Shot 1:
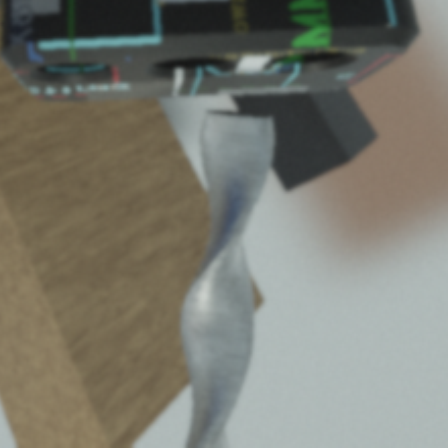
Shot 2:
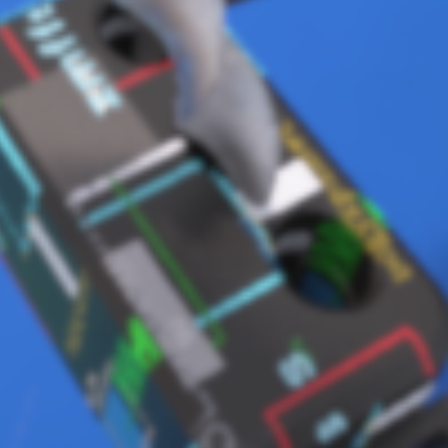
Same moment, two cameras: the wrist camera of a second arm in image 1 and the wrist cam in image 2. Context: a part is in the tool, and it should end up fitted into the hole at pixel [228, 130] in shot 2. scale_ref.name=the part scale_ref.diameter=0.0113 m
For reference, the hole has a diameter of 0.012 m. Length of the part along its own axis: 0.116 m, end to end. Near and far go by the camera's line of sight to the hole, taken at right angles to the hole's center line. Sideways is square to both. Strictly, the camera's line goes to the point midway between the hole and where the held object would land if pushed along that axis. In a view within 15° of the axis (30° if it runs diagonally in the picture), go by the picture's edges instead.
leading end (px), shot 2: (247, 165)
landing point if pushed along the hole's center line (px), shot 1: (234, 72)

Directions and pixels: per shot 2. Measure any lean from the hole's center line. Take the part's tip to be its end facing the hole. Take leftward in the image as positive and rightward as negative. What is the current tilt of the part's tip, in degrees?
-19°
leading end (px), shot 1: (239, 113)

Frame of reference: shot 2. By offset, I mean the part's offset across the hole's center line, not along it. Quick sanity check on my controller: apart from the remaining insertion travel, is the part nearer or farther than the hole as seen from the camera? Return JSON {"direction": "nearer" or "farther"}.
{"direction": "nearer"}

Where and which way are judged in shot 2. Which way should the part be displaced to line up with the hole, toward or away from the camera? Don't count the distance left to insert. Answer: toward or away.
away
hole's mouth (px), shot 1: (190, 68)
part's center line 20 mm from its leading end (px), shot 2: (209, 83)
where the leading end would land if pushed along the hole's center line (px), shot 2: (238, 192)
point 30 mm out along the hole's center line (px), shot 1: (209, 286)
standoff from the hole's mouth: 6.6 mm

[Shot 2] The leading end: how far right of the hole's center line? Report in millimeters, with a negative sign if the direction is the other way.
+3.3

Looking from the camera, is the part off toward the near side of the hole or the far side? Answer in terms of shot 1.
Far side
